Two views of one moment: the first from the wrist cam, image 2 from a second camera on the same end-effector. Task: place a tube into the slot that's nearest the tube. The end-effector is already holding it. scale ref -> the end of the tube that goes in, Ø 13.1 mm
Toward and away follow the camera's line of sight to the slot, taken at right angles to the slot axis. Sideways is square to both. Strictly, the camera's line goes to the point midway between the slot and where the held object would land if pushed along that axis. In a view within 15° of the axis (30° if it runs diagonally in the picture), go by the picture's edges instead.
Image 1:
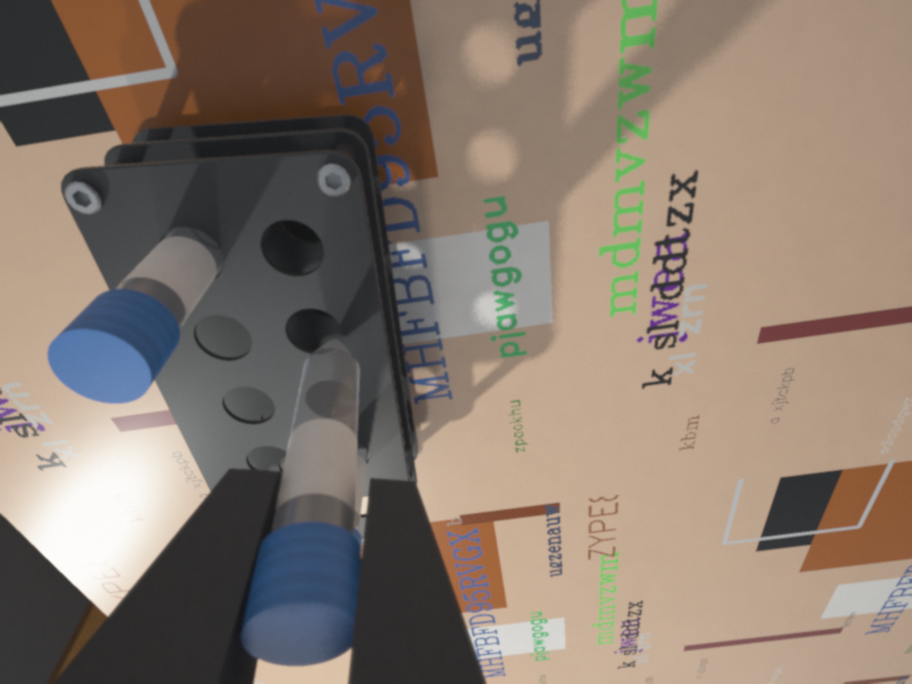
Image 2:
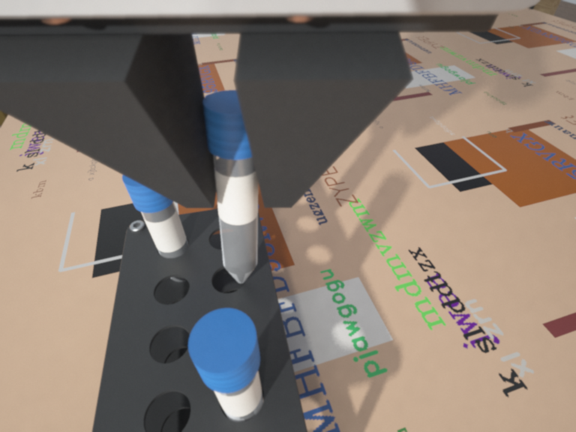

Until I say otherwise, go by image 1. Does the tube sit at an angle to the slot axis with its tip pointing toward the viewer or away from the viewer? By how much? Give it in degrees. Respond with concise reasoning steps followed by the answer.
If it were straight, the tube would be seen about 37° from end-on
It's seen about 33° from end-on
Its tail end leans 37 - 33 = 4° toward the viewer, so its tip points away from the viewer
So: 4 degrees away
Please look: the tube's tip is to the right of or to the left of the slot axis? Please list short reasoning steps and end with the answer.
Tip at [334, 344], slot at [313, 332]
Gap along the axis ≈ 1.7 mm
Pushed straight in, it lands at [335, 340]
Its miss has a component of 23.4 px to the right
Scale that way ≈ 3.98 px/mm
Offset = 23.4 / 3.98 = 5.9 mm
So: Right
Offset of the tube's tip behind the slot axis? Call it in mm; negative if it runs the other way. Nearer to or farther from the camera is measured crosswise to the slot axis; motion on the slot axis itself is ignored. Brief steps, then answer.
Image 1: tip at [334, 344], slot at [313, 332]
Image 2: tip at [241, 280], slot at [228, 278]
Let g be the gap along the axis, d the offset away from image 1's camera, and s the offset to the right in image 1
s ≈ 5.9 mm
In image 1 it looks 1.5 mm out along the axis: 0.59 g + 0.81 d - 0.03 s = 1.5
In image 2 it looks -1.9 mm out along the axis: 0.59 g - 0.71 d - 0.39 s = -1.9
Solving: g = 1.7 mm, d = 0.8 mm
So: 0.8
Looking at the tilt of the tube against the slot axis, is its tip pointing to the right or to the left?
Left
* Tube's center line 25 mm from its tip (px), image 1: [327, 405]
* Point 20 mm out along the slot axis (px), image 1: [298, 381]
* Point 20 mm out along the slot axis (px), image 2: [221, 248]
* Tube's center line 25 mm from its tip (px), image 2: [239, 237]
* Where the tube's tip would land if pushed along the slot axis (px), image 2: [241, 282]
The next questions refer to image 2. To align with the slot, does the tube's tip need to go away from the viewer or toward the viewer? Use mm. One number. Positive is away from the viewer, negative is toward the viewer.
3.5
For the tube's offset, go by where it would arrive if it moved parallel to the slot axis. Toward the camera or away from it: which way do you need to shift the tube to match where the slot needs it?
Away
